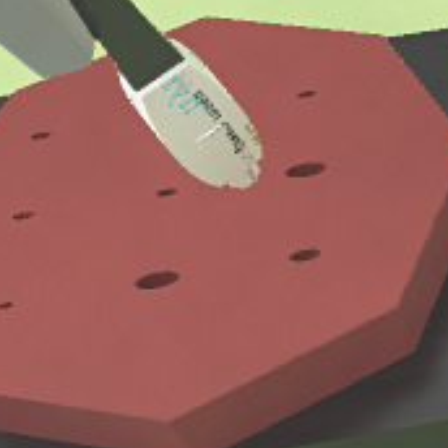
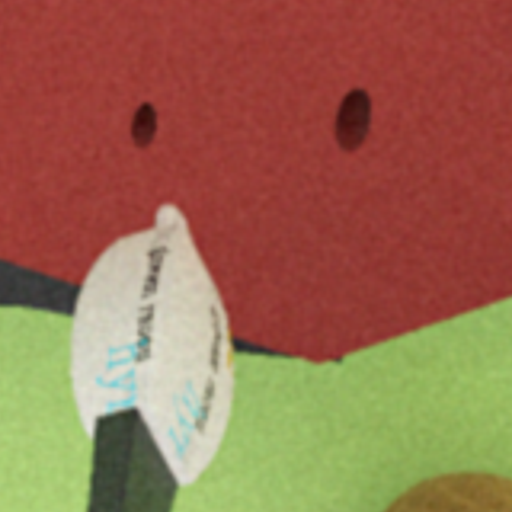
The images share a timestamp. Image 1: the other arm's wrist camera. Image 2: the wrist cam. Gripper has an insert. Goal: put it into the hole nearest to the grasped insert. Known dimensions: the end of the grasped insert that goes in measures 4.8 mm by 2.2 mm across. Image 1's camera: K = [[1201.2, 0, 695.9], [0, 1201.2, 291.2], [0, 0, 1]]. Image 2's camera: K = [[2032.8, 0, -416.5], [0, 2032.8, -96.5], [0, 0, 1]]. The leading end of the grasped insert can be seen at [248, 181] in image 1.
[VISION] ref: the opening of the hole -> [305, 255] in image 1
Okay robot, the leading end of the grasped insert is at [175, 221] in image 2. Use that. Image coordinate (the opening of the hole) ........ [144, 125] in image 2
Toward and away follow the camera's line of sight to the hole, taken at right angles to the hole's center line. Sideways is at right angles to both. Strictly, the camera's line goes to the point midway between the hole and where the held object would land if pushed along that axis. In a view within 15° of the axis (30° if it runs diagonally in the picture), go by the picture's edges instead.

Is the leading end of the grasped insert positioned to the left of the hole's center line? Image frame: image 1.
yes

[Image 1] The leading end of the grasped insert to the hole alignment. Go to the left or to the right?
right

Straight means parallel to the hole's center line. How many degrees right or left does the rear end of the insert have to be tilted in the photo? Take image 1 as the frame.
7° right.

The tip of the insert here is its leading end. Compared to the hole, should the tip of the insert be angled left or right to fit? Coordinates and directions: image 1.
Left.

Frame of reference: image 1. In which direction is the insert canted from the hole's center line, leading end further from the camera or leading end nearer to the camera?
further

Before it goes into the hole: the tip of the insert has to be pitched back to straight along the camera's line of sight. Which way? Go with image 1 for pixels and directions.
Toward the lens

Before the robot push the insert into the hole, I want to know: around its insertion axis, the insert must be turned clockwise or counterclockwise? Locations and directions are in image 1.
Clockwise

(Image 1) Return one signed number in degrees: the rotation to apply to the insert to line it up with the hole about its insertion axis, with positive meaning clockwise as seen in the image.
29

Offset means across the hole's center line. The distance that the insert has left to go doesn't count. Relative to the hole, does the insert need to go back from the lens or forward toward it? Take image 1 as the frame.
Back from the lens, 1.8 mm.

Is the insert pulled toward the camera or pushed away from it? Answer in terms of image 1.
pulled
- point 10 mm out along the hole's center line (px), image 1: [287, 214]
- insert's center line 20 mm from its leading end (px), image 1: [196, 118]
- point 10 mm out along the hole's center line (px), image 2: [171, 179]
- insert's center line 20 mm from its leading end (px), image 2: [154, 347]
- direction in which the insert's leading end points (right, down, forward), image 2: [0.34, -0.36, 0.87]
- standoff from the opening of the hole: 20.7 mm
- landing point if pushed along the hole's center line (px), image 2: [118, 104]
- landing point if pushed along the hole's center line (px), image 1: [290, 270]

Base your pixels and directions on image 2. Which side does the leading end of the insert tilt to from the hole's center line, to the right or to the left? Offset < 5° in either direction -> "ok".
right

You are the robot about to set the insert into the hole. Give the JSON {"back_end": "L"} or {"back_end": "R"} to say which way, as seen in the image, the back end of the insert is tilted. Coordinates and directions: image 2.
{"back_end": "L"}

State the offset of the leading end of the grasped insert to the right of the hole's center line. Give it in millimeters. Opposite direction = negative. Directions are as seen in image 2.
-1.3

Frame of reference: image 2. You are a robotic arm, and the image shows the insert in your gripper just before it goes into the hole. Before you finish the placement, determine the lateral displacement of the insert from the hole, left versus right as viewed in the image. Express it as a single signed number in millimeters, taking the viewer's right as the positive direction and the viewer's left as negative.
-1.3 mm
